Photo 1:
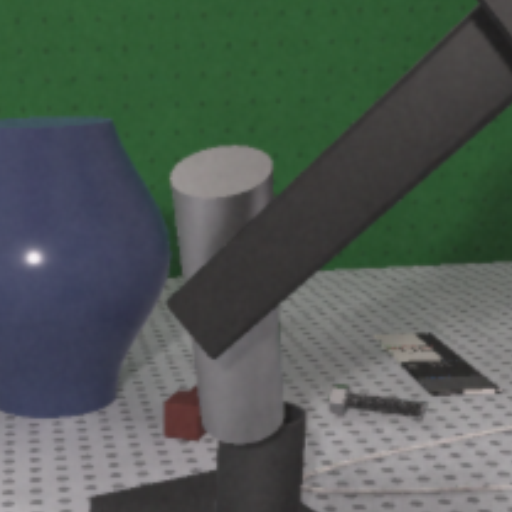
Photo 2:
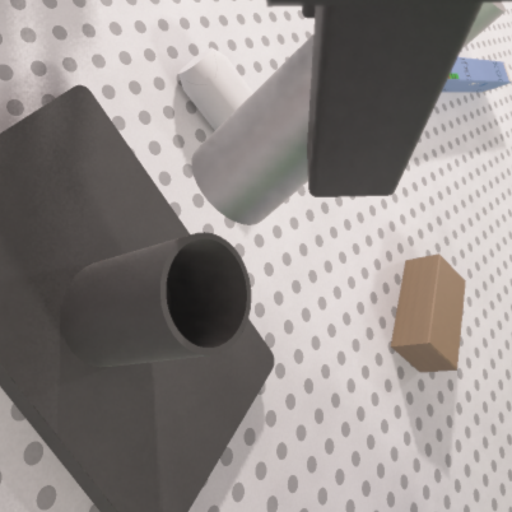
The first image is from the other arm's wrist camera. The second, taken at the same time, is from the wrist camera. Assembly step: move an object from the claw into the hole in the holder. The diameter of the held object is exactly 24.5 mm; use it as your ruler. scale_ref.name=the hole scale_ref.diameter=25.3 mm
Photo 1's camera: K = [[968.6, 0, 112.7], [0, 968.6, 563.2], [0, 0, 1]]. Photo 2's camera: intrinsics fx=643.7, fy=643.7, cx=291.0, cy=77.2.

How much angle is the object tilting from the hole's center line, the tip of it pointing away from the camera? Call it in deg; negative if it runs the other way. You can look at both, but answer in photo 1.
+21
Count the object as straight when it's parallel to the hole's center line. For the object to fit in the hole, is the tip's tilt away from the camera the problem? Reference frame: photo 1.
Yes
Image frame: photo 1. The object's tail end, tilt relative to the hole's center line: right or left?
Left
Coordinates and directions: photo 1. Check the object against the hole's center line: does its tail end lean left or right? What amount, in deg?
Left, 5 deg
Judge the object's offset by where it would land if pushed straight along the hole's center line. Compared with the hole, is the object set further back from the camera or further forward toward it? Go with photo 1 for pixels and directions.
Further forward
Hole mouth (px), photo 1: (262, 412)
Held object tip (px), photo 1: (242, 416)
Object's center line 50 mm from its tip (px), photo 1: (229, 269)
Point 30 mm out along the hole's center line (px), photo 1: (266, 320)
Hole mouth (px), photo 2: (208, 291)
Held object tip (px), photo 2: (230, 183)
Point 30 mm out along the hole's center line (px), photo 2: (299, 273)
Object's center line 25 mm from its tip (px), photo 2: (296, 122)
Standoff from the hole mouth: 8 mm
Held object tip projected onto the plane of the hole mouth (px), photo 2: (211, 190)
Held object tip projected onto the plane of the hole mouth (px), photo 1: (241, 439)
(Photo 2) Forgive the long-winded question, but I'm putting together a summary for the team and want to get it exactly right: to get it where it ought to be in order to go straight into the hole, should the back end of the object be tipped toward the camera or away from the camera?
Toward
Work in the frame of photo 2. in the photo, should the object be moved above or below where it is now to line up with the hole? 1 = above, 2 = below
2
